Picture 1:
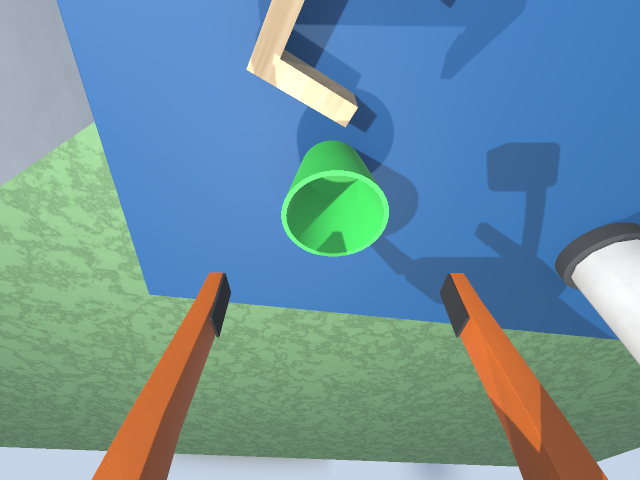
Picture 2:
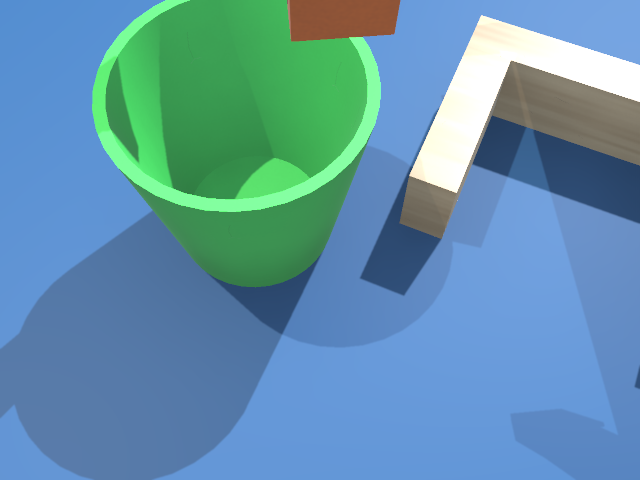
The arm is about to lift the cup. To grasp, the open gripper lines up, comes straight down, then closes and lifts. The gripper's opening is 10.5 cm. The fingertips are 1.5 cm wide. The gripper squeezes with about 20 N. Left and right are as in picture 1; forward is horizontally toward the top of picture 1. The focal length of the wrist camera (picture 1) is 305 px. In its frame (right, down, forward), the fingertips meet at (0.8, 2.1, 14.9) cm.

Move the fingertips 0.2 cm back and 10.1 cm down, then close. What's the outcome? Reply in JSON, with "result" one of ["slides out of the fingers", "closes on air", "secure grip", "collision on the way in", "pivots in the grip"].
{"result": "secure grip"}

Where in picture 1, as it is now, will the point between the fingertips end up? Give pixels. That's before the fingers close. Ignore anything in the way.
(330, 179)

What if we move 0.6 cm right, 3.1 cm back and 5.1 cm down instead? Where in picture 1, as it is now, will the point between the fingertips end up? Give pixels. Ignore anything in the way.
(339, 254)

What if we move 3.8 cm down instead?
(333, 232)

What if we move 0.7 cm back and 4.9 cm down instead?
(332, 229)

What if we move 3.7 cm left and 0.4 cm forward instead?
(259, 277)

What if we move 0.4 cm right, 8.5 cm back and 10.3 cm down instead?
(332, 257)

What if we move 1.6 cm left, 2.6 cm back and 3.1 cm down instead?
(307, 272)

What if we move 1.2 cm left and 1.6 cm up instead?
(310, 309)
